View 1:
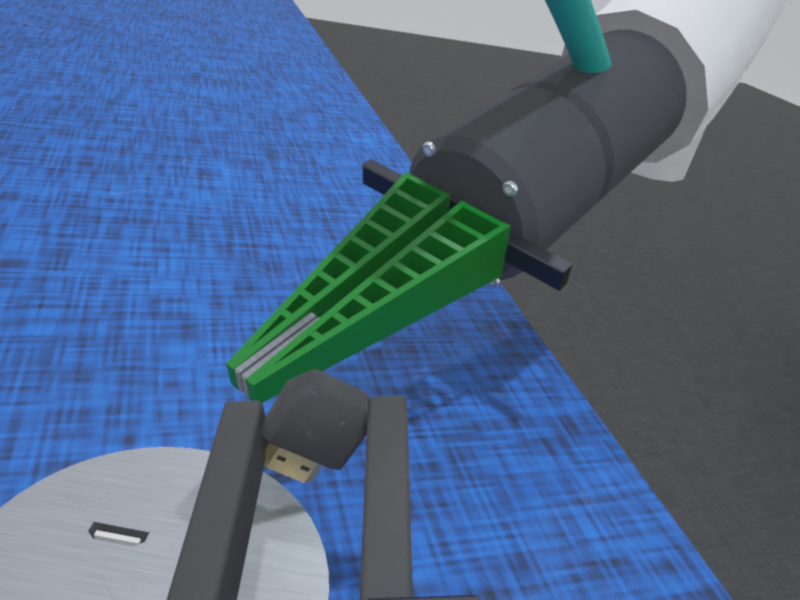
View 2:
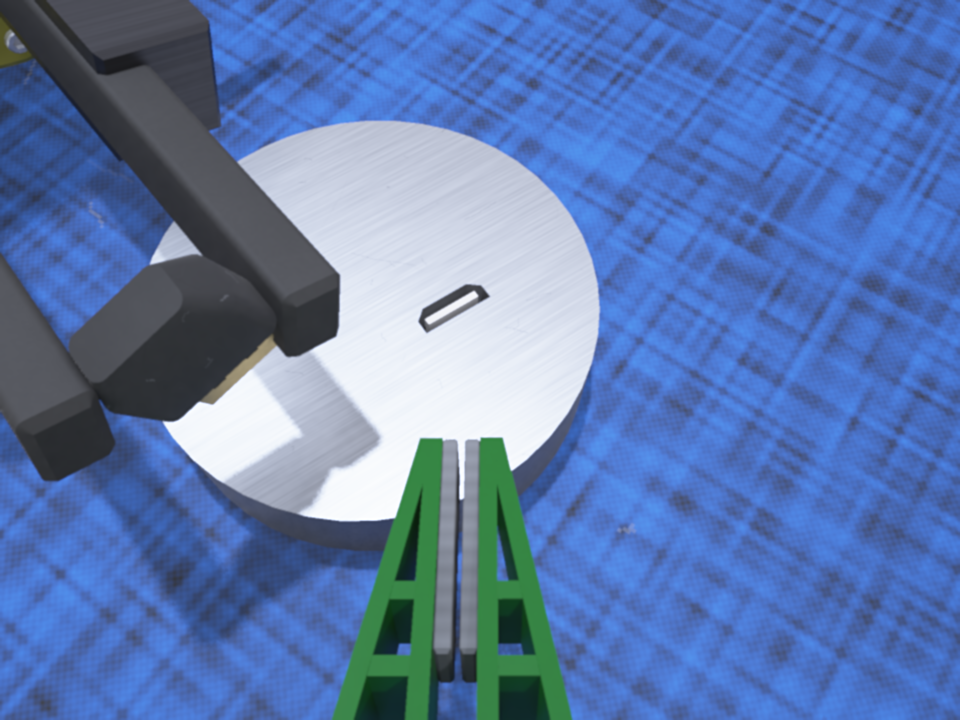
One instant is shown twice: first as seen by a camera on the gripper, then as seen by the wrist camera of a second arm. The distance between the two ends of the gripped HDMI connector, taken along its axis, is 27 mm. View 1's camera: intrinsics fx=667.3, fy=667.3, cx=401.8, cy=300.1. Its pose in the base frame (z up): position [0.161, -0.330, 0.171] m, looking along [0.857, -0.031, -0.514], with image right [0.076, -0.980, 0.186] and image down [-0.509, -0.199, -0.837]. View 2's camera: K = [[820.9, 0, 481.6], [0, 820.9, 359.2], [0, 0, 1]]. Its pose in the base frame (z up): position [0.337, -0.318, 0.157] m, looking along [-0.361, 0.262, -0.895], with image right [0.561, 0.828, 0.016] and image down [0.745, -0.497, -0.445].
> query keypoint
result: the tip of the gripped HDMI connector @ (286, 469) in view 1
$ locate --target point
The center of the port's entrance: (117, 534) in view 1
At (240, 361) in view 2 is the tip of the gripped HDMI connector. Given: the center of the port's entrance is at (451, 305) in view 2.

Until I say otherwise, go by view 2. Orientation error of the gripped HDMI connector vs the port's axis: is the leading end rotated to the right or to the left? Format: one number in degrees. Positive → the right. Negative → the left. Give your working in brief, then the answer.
Leading end at (240, 361)
20 mm back along its center line: (158, 334)
If it were straight, that would be at (199, 288)
The difference has a component of 49.6 px to the left
At about 8.55 px/mm, that's 49.6 / 8.55 = 5.8 mm
Its top leans asin(5.8 / 20) = 17° that way, so its leading end points to the right
=> 17
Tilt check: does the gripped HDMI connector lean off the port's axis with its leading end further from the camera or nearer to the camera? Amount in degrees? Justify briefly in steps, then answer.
Leading end at (240, 361)
20 mm back along its center line: (158, 334)
If it were straight, that would be at (199, 288)
The difference has a component of 29.5 px nearer to the camera
At about 6.98 px/mm, that's 29.5 / 6.98 = 4.2 mm
Its top leans asin(4.2 / 20) = 12° that way, so its leading end points further from the camera
=> Further, 12 degrees
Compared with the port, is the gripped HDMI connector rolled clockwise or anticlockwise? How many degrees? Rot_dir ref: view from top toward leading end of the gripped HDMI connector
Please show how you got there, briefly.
Across its leading end, its midline runs from (205, 394) to (275, 328)
Matched to the port, that would run from (202, 390) to (278, 331)
So it's rolled about 5° anticlockwise
=> Anticlockwise, 5 degrees
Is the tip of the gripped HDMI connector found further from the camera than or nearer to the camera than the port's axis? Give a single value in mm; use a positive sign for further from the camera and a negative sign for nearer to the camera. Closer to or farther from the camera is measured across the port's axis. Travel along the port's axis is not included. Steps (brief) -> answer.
View 2: leading end at (240, 361), port at (451, 305)
View 1: leading end at (286, 469), port at (117, 534)
Let g be the gap along the axis, d the offset away from view 2's camera, and s the offset to the right in view 2
s ≈ -35.5 mm
In view 2 it looks -7.0 mm out along the axis: 0.5 g + 0.84 d + 0.19 s = -7.0
In view 1 it looks 8.2 mm out along the axis: 0.63 g - 0.55 d + 0.55 s = 8.2
Solving: g = 28.8 mm, d = -17.4 mm
=> -17.4
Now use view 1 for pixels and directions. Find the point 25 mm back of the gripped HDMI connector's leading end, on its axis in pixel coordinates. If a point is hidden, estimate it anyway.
(336, 394)
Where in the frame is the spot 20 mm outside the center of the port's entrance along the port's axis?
(114, 479)
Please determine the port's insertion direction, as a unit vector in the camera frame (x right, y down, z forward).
[-0.19, 0.84, 0.51]
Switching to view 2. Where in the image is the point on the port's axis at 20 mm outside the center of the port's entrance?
(449, 245)
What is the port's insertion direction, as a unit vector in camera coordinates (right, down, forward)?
[-0.02, 0.45, 0.90]
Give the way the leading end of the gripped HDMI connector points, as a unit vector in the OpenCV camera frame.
[0.21, 0.16, 0.96]
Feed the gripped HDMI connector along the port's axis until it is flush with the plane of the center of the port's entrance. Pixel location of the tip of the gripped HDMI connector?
(280, 433)
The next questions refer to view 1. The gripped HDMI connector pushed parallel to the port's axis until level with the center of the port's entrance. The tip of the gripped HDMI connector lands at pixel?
(275, 546)
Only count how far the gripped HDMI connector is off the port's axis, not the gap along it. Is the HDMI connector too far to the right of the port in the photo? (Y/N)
Y
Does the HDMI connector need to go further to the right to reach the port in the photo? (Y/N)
N
